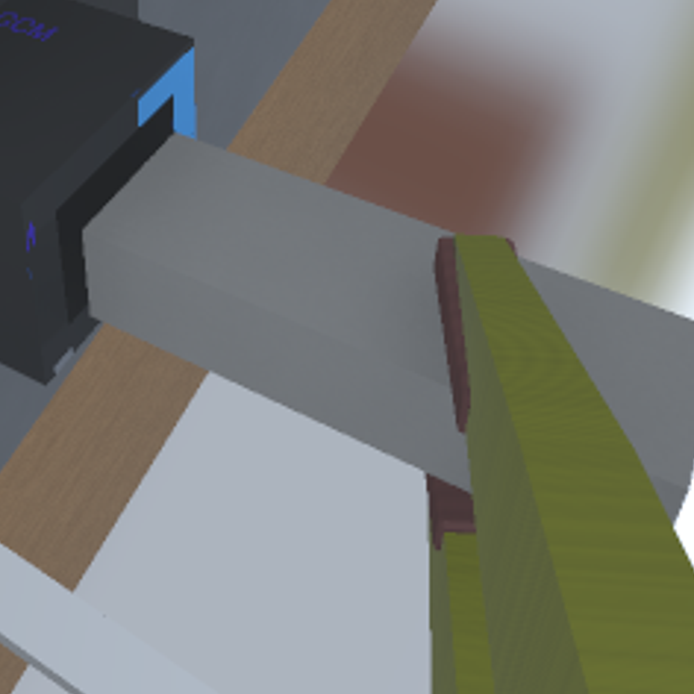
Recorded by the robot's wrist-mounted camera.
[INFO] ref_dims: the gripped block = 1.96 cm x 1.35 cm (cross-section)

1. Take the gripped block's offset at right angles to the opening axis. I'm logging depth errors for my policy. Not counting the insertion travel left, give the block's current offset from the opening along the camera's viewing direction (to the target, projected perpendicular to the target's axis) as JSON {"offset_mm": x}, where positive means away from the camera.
{"offset_mm": 1.3}
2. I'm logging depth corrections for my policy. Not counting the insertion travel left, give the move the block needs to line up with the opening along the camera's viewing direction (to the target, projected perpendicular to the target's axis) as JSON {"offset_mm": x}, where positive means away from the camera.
{"offset_mm": -1.3}
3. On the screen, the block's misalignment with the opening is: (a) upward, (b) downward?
(b) downward
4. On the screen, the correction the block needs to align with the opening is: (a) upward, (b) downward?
(a) upward
